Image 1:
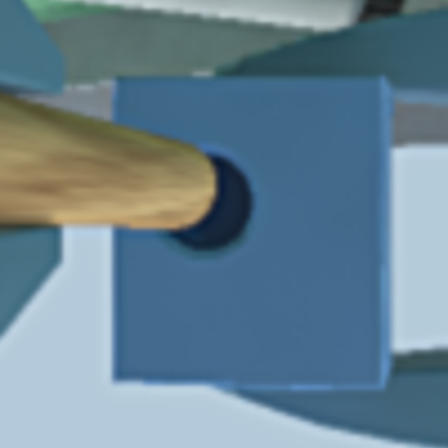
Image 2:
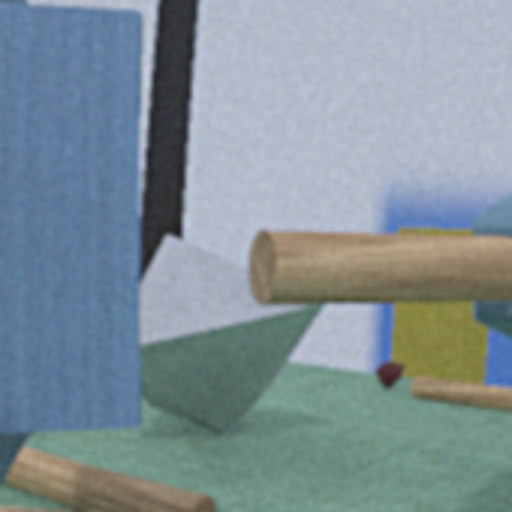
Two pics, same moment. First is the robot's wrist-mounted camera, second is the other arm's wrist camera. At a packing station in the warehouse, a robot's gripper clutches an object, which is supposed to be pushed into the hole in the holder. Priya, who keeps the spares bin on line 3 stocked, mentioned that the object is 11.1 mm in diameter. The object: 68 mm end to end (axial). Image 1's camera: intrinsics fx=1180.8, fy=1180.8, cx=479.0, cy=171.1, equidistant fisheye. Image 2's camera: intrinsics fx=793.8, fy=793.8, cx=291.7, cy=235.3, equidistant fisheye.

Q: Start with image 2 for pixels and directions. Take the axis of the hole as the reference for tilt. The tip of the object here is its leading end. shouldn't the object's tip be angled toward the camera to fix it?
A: no
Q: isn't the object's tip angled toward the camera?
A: yes
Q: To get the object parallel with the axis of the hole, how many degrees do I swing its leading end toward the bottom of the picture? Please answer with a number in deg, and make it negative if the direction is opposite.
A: 1.3
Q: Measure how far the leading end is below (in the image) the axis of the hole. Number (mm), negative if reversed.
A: 2.3
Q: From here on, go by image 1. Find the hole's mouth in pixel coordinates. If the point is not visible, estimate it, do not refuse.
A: [202, 202]
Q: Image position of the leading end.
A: [173, 184]
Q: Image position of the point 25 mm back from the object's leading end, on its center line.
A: [106, 174]
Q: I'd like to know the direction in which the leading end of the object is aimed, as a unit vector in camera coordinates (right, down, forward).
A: [0.04, 0.05, 1.00]
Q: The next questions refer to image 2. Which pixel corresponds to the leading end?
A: [261, 267]
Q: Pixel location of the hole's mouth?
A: [106, 252]
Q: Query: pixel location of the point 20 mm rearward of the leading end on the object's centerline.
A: [379, 268]
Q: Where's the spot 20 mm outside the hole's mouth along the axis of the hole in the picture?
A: [242, 251]
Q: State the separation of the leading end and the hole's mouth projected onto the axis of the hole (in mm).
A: 22.6
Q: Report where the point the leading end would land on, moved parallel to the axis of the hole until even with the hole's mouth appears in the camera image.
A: [107, 269]
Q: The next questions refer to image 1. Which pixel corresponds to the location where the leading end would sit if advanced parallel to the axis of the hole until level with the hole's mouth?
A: [210, 186]
